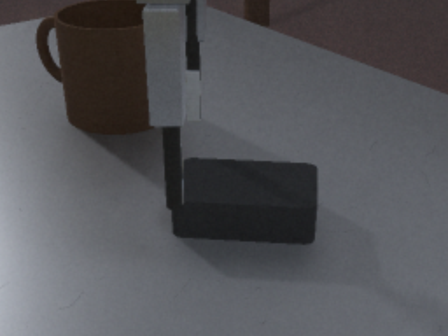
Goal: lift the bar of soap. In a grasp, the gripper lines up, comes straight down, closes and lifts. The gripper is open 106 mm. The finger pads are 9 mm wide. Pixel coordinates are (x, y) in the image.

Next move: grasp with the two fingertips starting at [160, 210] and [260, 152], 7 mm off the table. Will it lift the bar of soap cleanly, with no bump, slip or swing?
No
